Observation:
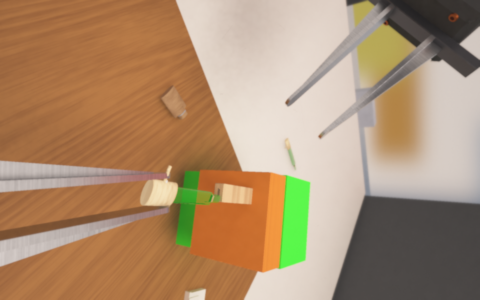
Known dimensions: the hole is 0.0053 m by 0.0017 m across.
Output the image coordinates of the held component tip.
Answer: (218, 199)
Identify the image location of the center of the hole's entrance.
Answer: (218, 192)
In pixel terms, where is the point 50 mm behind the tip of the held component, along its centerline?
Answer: (161, 193)
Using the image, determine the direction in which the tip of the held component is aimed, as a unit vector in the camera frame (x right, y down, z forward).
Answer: [0.39, 0.20, 0.90]
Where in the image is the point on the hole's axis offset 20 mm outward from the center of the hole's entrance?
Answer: (194, 189)
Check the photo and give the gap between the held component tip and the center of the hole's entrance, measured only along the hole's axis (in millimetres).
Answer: 0.6 mm
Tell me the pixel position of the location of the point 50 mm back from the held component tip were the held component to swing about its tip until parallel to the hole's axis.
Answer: (146, 193)
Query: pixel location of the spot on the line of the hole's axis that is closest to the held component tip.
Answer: (217, 192)
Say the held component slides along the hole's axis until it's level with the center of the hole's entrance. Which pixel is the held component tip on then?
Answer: (219, 199)
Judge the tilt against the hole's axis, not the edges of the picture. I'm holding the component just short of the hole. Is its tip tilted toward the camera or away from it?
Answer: Away from the camera.
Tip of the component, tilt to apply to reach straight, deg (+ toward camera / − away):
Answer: 10°
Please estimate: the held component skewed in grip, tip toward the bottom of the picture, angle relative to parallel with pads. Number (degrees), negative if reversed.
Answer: 10
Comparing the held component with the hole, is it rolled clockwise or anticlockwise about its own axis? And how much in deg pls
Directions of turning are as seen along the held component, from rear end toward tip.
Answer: Hard to tell from this view: somewhere between 46 deg clockwise and 9 deg clockwise. I'd look again from closer, or from another side.
